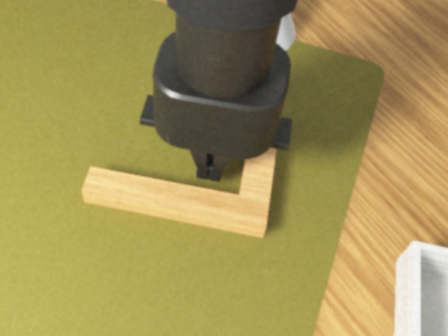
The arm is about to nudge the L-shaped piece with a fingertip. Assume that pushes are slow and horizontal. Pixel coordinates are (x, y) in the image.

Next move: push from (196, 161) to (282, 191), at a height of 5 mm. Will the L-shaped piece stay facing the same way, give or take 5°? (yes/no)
no
